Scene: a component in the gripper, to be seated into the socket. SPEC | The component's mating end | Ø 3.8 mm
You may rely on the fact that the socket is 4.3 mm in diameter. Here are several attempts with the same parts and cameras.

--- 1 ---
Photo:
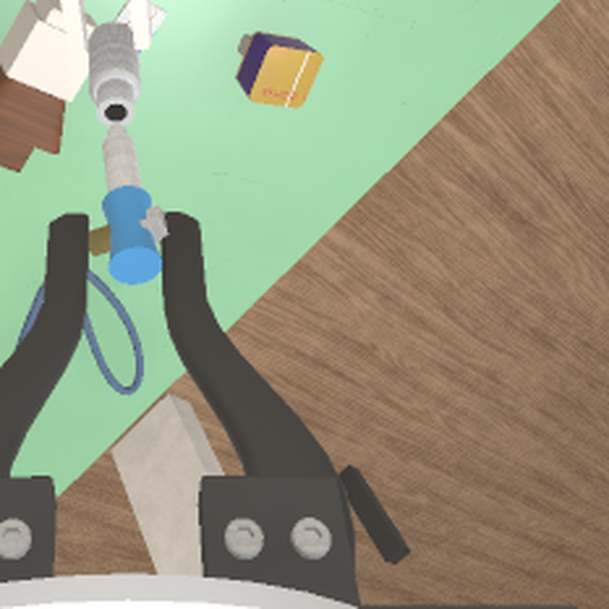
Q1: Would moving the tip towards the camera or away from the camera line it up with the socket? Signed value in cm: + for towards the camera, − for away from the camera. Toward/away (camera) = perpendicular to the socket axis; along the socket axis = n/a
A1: +0.24

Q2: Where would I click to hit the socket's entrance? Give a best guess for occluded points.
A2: (116, 112)

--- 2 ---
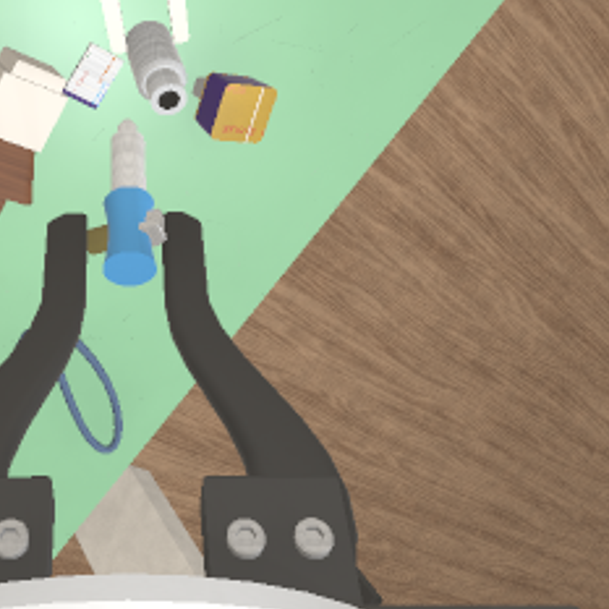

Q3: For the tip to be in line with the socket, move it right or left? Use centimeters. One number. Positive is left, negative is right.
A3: -0.89

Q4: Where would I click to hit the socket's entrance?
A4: (168, 100)

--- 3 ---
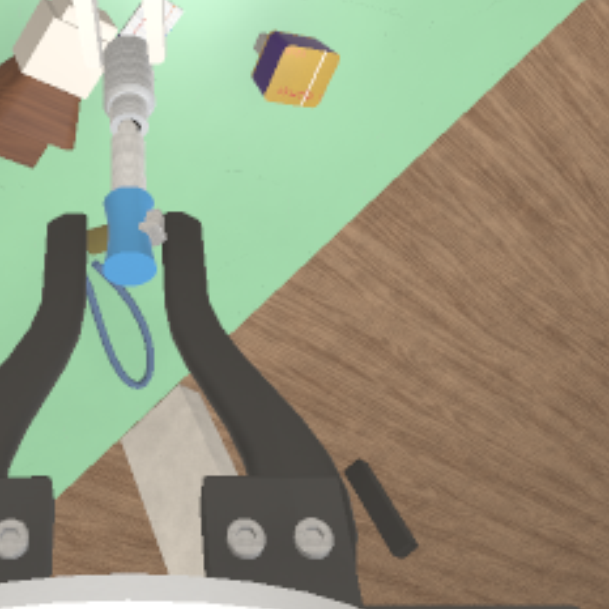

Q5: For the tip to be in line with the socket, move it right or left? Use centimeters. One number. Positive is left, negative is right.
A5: -0.04

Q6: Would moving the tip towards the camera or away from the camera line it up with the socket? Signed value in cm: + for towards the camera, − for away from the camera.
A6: -0.12

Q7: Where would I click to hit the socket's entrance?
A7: (129, 127)
